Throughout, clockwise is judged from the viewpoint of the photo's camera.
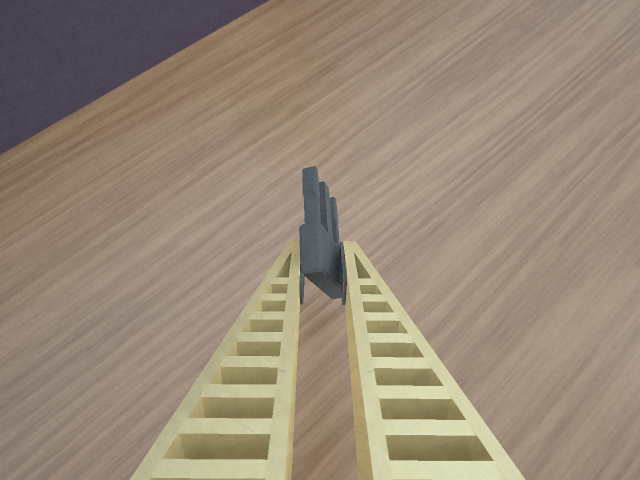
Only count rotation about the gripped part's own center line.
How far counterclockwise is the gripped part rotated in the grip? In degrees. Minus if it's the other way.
20
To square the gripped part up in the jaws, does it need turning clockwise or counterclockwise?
clockwise
